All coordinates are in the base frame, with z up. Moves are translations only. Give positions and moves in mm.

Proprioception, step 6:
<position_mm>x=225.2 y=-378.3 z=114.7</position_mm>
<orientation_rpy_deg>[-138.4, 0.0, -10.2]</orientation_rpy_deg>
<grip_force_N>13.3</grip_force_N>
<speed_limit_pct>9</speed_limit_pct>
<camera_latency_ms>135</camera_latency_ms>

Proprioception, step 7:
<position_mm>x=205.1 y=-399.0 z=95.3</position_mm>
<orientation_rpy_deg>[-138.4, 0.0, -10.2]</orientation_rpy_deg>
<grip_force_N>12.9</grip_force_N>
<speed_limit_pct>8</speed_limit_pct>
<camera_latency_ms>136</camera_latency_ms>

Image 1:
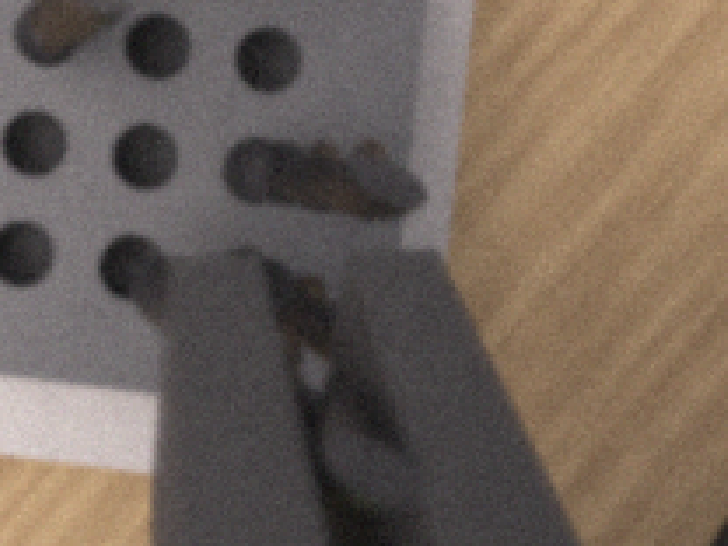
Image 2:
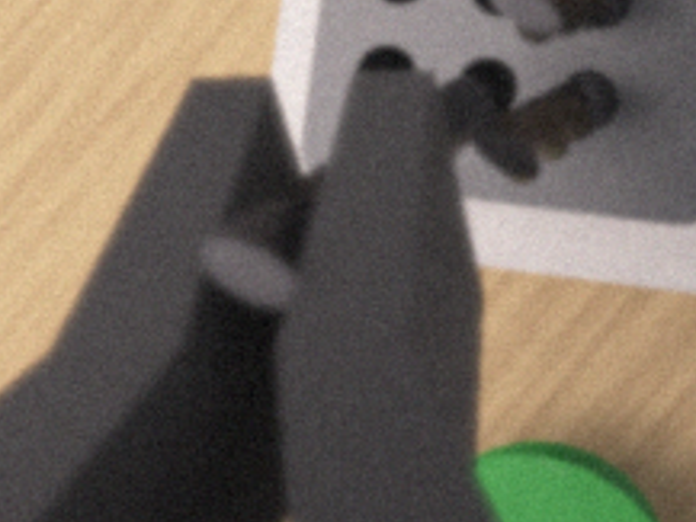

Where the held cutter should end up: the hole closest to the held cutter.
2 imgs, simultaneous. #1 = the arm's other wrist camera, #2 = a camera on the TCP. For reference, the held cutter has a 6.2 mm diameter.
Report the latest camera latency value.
136 ms

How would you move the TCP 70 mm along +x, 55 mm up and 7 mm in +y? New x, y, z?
x=275.1 y=-392.0 z=150.3

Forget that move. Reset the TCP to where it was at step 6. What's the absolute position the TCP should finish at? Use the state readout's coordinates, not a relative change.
x=225.2 y=-378.3 z=114.7
